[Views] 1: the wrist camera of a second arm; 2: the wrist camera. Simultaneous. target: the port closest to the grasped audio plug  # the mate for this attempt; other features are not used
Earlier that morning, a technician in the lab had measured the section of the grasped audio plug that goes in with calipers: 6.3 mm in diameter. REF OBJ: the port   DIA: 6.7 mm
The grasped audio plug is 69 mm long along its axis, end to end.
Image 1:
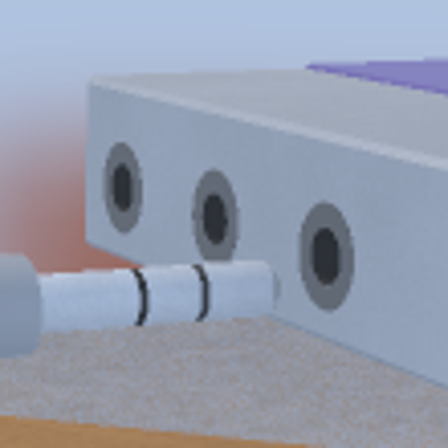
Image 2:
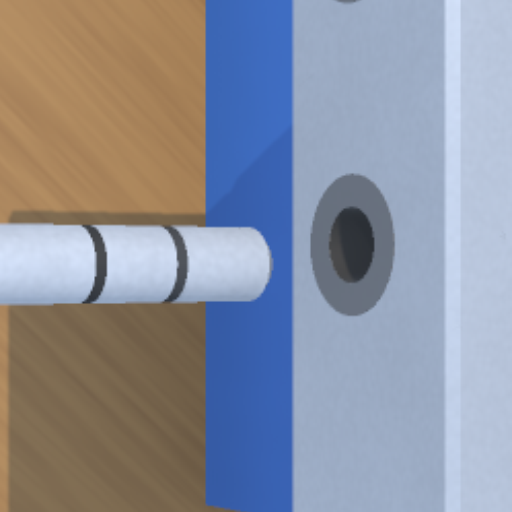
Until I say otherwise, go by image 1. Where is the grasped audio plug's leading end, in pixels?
(269, 287)
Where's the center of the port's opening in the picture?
(325, 256)
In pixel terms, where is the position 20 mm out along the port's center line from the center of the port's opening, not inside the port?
(167, 267)
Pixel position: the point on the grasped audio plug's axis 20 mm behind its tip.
(107, 299)
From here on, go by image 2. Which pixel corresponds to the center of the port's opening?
(351, 244)
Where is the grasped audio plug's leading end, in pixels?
(258, 264)
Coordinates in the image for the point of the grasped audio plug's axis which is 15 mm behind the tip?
(104, 264)
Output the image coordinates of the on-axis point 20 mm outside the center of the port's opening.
(153, 243)
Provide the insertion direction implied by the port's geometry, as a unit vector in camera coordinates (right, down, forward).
[0.79, 0.00, 0.62]
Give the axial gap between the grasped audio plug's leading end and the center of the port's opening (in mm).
8.0
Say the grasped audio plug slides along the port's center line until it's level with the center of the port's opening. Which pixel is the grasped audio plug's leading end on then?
(333, 264)
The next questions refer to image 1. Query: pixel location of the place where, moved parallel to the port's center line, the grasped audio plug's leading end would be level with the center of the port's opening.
(332, 282)
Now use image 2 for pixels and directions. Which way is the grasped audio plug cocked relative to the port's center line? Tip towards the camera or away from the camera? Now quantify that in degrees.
0.0 degrees
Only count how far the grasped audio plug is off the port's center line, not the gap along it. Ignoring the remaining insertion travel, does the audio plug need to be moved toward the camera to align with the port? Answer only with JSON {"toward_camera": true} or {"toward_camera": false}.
{"toward_camera": true}
